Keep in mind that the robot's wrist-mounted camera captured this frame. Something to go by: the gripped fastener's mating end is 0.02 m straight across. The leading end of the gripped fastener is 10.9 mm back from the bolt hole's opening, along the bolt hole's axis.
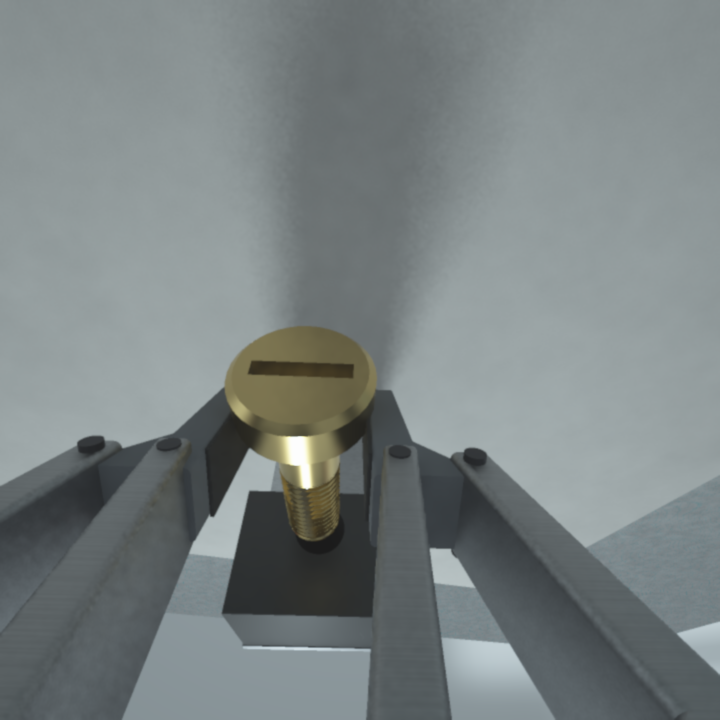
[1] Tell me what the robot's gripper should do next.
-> Move the gripped fastener 1.9 mm to the right. Then guide it straight in.
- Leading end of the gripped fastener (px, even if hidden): (314, 516)
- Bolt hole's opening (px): (320, 528)
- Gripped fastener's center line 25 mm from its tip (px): (311, 485)
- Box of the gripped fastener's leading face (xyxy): [291, 495, 337, 540]
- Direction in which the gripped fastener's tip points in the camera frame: [-0.04, 0.72, 0.70]
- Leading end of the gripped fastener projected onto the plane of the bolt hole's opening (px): (315, 528)
